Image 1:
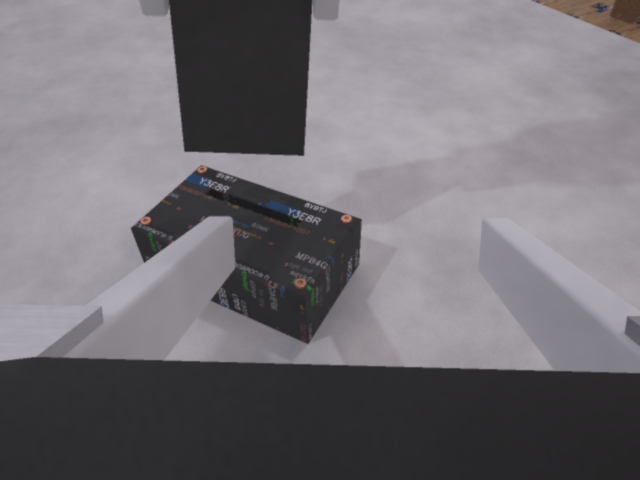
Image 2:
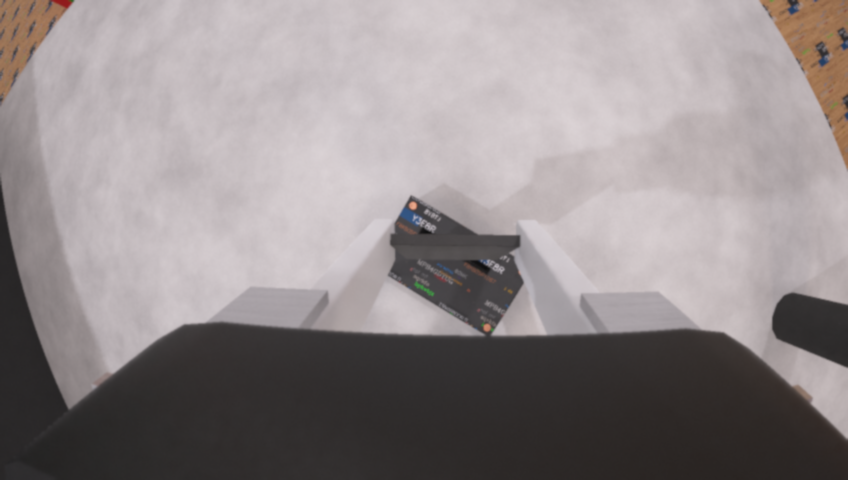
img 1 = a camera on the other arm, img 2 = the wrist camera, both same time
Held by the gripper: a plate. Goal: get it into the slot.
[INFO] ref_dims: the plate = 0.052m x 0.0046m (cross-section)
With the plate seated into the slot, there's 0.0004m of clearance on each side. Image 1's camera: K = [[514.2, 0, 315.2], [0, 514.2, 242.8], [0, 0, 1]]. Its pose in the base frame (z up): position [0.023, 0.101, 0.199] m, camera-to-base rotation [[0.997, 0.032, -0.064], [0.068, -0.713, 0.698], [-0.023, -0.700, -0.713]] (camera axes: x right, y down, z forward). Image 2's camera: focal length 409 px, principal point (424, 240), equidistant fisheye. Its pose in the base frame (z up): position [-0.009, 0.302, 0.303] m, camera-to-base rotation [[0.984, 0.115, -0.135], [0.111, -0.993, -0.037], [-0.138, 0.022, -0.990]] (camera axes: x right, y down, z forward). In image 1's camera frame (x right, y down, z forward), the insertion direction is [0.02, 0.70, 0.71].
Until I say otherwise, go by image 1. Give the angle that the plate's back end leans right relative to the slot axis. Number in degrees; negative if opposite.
6
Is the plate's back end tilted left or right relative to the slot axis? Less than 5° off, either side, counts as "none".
Right
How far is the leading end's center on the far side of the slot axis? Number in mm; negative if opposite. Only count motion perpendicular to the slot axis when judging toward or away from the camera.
-1
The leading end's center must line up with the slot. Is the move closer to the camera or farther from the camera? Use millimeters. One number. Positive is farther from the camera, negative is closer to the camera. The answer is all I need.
1
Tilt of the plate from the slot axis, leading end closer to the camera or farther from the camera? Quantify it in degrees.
Closer, 7°
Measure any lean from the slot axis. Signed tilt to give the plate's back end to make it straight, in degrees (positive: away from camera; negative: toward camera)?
-7°
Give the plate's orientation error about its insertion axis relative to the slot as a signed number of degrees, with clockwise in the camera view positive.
-31°
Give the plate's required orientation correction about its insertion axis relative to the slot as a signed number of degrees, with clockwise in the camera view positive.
31°
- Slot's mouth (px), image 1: (252, 206)
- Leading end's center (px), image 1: (245, 151)
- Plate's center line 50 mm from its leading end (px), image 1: (242, 33)
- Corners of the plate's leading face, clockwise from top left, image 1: (185, 147), (303, 151), (304, 156), (184, 151)
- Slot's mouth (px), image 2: (454, 250)
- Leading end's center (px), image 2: (451, 255)
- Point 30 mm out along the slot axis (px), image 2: (451, 253)
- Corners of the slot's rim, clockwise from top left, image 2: (422, 226), (491, 267), (486, 274), (418, 233)
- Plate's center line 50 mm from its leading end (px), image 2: (454, 246)
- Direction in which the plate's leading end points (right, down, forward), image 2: [0.05, 0.12, 0.99]
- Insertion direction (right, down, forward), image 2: [0.14, -0.02, 0.99]
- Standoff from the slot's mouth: 33 mm
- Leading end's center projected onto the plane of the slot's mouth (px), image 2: (455, 252)
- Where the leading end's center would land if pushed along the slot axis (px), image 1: (253, 207)
